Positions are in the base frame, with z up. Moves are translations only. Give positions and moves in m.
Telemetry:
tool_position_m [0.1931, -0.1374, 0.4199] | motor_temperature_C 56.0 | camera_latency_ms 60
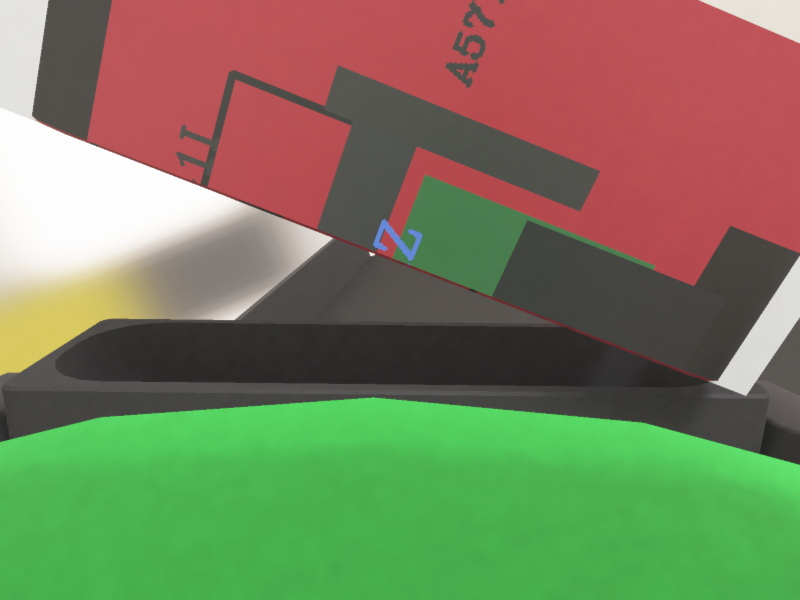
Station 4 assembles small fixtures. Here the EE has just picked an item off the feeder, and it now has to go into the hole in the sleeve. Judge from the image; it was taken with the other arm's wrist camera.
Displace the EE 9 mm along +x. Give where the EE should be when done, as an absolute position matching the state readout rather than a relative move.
[0.2021, -0.1374, 0.4199]
